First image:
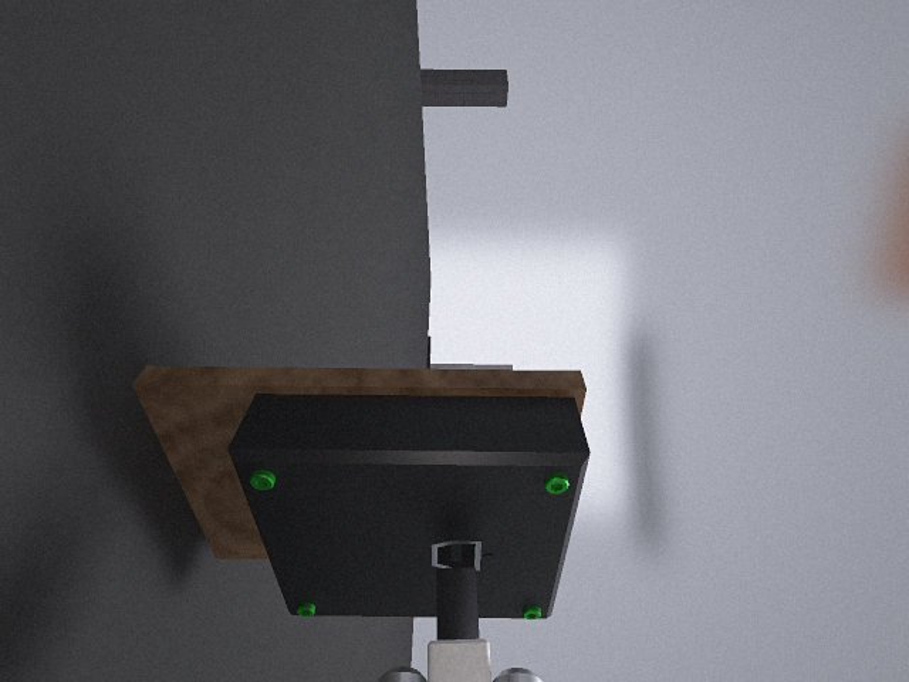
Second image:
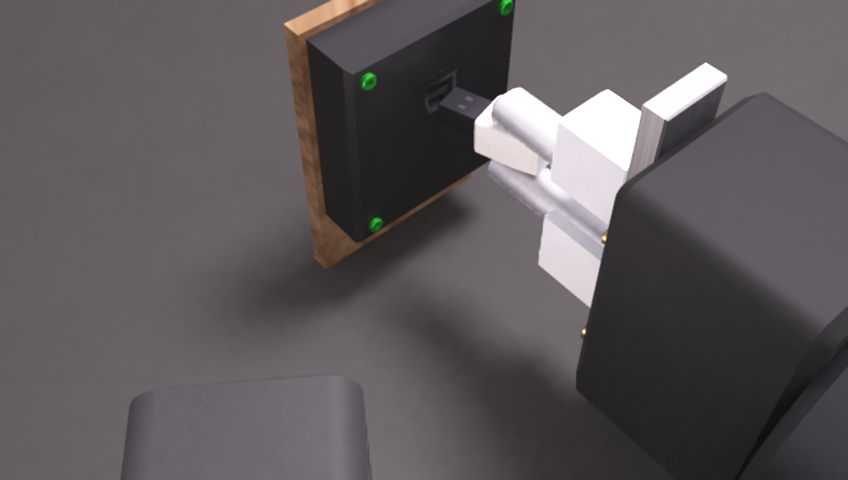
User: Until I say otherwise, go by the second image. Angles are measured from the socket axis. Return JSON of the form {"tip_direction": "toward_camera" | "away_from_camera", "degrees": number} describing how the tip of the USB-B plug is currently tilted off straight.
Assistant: {"tip_direction": "toward_camera", "degrees": 7}
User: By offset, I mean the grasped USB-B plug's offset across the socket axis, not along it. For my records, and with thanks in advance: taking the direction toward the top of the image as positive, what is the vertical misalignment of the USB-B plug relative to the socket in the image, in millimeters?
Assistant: -1.5 mm
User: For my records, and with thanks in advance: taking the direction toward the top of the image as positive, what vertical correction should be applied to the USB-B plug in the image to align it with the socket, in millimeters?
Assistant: +1.5 mm
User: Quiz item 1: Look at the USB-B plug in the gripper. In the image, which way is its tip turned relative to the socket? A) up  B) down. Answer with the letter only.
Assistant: B
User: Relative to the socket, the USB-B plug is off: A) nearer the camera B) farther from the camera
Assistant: A
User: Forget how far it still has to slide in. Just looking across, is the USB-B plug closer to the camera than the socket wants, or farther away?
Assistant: closer
